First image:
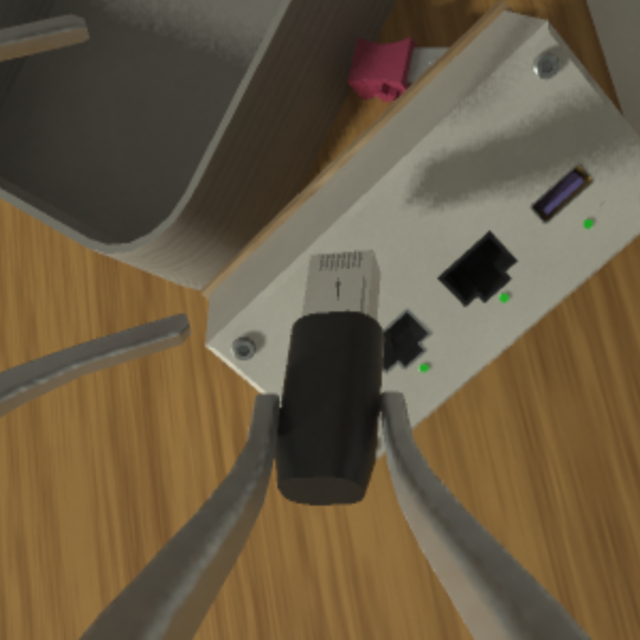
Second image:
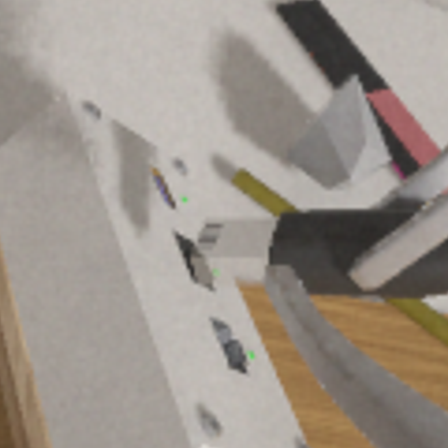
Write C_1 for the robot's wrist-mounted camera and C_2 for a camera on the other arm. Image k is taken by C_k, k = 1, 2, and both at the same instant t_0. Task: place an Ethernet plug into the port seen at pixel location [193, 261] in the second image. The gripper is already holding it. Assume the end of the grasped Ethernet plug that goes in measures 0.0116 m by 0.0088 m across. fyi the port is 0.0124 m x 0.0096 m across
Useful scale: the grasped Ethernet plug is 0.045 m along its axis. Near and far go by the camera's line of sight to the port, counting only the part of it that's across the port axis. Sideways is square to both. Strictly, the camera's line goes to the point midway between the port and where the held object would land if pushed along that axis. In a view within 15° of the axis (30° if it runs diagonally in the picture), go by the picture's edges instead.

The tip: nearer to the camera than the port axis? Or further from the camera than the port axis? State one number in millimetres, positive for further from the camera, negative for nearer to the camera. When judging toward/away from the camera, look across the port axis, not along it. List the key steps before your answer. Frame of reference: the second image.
The second image: tip at (201, 251), port at (193, 261)
The first image: tip at (346, 262), port at (477, 269)
Let g be the gap along the axis, d the offset away from the second image's camera, and s the offset downward in the second image
s ≈ -0.8 mm
In the second image it looks 2.3 mm out along the axis: 0.94 g + 0.35 d = 2.3
In the first image it looks -18.3 mm across the axis (right is positive): 0.65 d - 0.76 s = -18.3
Solving: g = 13.3 mm, d = -29.1 mm
Final answer: -29.1
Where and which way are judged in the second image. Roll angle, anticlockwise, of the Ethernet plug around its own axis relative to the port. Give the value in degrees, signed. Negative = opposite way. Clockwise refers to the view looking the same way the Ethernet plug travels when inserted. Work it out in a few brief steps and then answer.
Across its tip, its midline runs from (196, 232) to (206, 269)
Matched to the port, that would run from (193, 242) to (208, 259)
So it's rolled about 29° clockwise
Final answer: -29
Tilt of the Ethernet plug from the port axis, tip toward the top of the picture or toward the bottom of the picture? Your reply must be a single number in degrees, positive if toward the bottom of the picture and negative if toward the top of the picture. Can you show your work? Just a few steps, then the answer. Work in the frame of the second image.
Tip at (201, 251)
30 mm back along its center line: (365, 252)
If it were straight, that would be at (333, 157)
The difference has a component of 96.5 px toward the bottom of the picture
At about 5.83 px/mm, that's 96.5 / 5.83 = 16.6 mm
Its rear end leans asin(16.6 / 30) = 34° that way, so its tip points toward the top of the picture
Final answer: -34
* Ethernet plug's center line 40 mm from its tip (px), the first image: (324, 463)
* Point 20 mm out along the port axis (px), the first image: (504, 307)
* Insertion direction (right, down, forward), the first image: [-0.11, -0.39, 0.92]
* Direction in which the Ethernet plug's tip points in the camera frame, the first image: [0.09, -0.81, 0.57]
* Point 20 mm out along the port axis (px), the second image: (265, 210)
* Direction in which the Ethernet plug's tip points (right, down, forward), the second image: [-0.89, 0.02, 0.46]
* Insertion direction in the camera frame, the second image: [-0.72, 0.57, 0.40]
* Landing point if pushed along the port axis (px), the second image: (149, 287)
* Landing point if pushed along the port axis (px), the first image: (338, 240)
